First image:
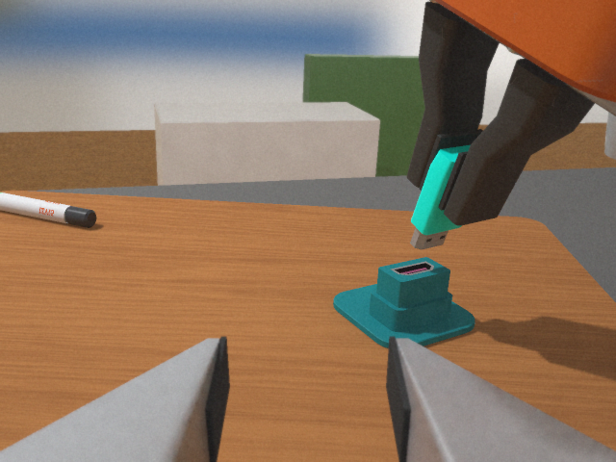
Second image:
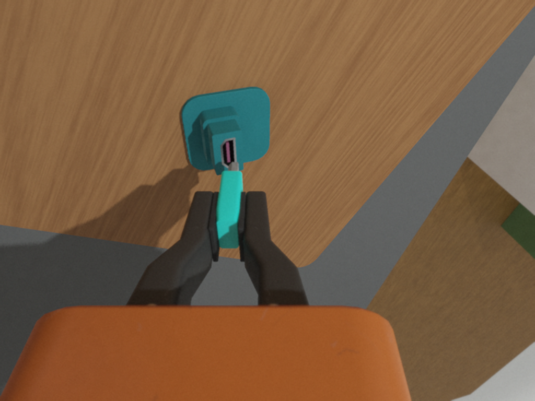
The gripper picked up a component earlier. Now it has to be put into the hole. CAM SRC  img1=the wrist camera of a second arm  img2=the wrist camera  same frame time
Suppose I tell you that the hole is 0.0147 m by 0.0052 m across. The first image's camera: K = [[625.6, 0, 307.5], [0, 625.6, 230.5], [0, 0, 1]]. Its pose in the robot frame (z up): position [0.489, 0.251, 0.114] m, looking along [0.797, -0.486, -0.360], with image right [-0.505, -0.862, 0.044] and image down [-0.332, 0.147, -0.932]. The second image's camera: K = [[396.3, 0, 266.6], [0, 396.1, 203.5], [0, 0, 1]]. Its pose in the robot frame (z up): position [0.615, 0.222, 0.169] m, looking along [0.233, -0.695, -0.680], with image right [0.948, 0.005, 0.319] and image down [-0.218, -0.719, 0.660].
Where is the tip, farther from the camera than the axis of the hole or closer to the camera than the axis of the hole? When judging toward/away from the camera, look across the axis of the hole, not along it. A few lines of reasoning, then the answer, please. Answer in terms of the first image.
The first image: tip at (428, 243), hole at (414, 269)
The second image: tip at (234, 173), hole at (228, 153)
Let g be the gap along the axis, d the offset away from the first image's camera, and s the offset to the right in the first image
s ≈ 3.9 mm
In the first image it looks 9.6 mm out along the axis: 0.92 g + 0.4 d = 9.6
In the second image it looks -1.5 mm across the axis (right is positive): 0.53 d - 0.85 s = -1.5
Solving: g = 8.9 mm, d = 3.4 mm
So: farther
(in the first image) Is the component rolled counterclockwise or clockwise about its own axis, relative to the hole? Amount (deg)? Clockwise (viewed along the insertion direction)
0°
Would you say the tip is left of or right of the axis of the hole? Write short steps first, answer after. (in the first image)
Tip at (428, 243), hole at (414, 269)
Gap along the axis ≈ 9.0 mm
Pushed straight in, it lands at (425, 266)
Its miss has a component of 10.8 px right
Scale that way ≈ 2.79 px/mm
Offset = 10.8 / 2.79 = 3.9 mm
So: right
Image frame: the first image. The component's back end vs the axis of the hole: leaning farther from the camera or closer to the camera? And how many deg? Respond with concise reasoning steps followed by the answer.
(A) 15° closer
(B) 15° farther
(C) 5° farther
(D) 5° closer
Tip at (428, 243)
10 mm back along its center line: (436, 222)
If it were straight, that would be at (431, 217)
The difference has a component of 2.4 px closer to the camera
At about 0.93 px/mm, that's 2.4 / 0.93 = 2.6 mm
Its back end leans asin(2.6 / 10) = 15° that way, so its tip points farther from the camera
So: A
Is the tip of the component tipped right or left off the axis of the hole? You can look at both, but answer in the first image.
left
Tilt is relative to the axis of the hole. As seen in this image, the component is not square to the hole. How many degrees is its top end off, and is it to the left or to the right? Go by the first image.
11 degrees, to the right
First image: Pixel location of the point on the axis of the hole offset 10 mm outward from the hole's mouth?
(417, 243)
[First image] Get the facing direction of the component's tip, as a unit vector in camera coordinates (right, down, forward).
[-0.18, 0.77, 0.61]
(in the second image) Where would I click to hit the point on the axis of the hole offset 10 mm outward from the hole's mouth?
(234, 166)
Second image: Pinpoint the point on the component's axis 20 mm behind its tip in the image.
(231, 202)
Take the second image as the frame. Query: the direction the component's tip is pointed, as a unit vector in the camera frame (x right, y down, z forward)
[0.00, -0.67, 0.74]
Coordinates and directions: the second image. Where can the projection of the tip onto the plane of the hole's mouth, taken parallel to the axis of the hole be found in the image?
(229, 162)
